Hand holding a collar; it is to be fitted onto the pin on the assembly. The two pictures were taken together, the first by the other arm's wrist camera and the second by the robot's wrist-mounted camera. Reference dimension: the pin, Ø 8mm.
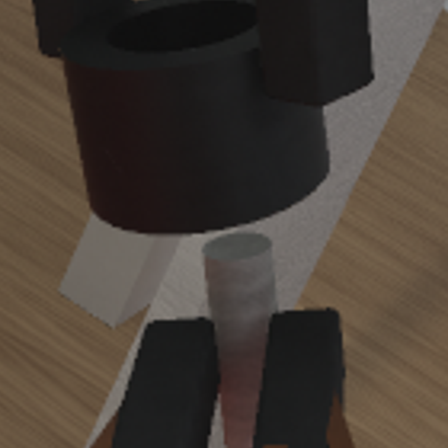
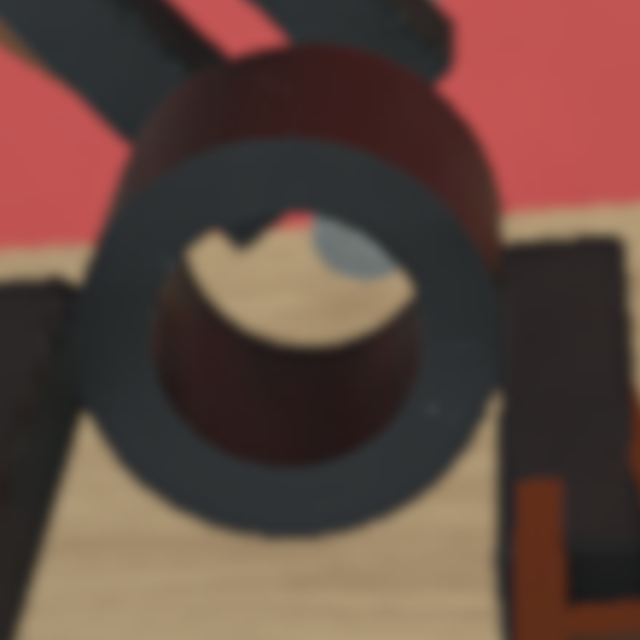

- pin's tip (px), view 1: [236, 246]
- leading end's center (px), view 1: [210, 181]
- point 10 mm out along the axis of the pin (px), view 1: [227, 164]
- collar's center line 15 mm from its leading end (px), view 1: [189, 53]
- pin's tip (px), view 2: [365, 230]
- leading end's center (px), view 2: [309, 227]
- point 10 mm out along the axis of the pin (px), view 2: [357, 295]
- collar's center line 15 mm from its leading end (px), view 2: [291, 320]
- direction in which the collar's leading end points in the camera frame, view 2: [-0.02, -0.19, 0.98]
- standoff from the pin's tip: 10.4 mm
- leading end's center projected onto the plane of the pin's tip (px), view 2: [320, 162]
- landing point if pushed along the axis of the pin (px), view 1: [220, 269]
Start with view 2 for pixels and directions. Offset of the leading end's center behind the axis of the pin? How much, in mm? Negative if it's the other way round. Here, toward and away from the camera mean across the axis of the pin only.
-4.7
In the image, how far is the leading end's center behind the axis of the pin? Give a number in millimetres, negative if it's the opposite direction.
-4.7
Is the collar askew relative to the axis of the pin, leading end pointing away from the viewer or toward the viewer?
away
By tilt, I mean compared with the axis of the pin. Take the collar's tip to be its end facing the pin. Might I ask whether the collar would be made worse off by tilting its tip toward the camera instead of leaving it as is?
No
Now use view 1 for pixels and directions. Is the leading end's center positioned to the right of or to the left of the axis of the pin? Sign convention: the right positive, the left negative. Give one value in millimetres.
-2.1
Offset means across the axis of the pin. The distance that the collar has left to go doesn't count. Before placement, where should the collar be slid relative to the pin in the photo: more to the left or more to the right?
It should be slid more to the right.
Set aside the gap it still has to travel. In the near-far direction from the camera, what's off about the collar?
It's too near the camera.
